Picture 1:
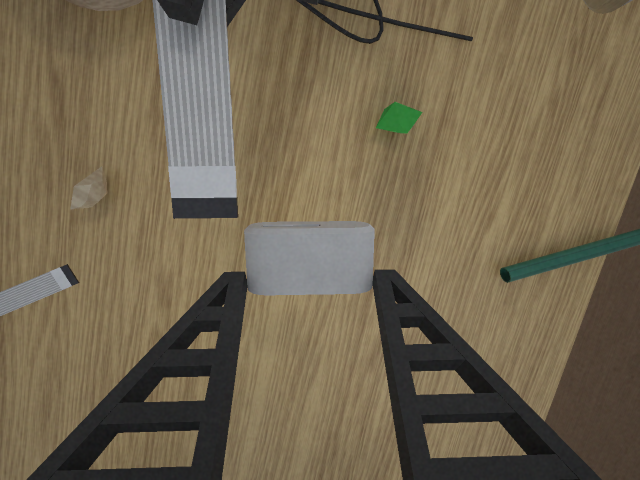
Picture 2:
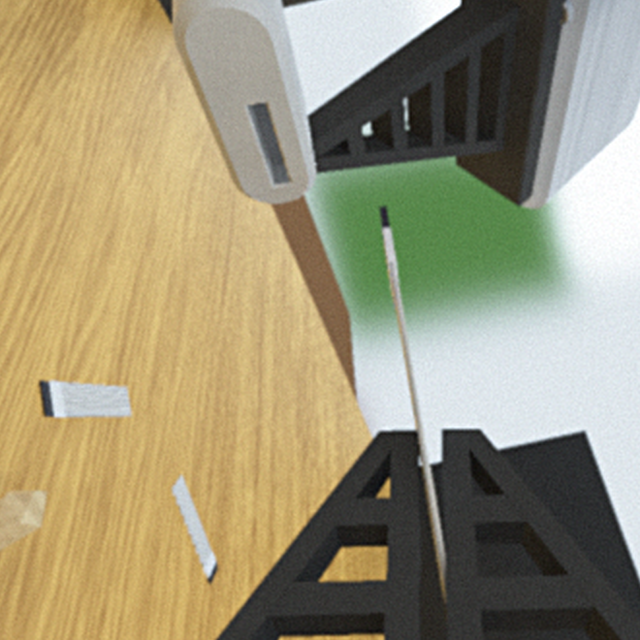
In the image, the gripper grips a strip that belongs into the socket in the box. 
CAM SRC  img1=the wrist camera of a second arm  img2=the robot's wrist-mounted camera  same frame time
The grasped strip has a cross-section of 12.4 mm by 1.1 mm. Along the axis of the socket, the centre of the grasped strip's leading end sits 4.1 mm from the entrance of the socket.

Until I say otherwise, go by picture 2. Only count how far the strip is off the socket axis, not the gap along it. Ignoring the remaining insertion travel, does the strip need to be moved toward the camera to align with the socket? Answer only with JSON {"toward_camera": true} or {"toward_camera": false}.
{"toward_camera": true}

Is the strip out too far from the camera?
Yes

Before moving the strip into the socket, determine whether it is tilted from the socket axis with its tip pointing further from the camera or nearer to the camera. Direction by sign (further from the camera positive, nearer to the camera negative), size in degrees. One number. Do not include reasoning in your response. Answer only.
-0.3

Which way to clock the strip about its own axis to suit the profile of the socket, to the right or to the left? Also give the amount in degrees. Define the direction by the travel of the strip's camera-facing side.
0.0°

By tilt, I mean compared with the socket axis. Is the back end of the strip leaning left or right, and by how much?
Left, 2.2°

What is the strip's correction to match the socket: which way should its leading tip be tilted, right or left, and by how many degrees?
Left, 2.2 degrees

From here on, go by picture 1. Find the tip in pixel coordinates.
(206, 217)

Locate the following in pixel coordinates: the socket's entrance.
(291, 225)

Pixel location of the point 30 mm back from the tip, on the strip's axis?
(193, 52)

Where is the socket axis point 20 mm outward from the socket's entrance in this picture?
(289, 139)

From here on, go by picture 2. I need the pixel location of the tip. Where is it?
(386, 233)

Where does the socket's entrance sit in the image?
(270, 148)

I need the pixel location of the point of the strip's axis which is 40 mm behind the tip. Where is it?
(429, 488)

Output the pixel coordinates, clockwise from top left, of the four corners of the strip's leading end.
(379, 206), (386, 205), (392, 257), (386, 258)

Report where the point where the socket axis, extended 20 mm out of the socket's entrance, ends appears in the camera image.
(284, 270)

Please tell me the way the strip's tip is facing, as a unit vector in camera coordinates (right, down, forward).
[-0.18, -0.87, 0.47]

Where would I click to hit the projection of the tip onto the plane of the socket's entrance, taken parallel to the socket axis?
(381, 213)

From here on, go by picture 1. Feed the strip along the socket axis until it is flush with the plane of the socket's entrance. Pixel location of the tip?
(207, 238)

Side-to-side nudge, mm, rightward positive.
18.1 mm

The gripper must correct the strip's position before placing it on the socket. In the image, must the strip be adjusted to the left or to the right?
To the right

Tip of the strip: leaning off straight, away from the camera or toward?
Toward

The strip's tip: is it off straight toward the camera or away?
Toward, by 2.2°.
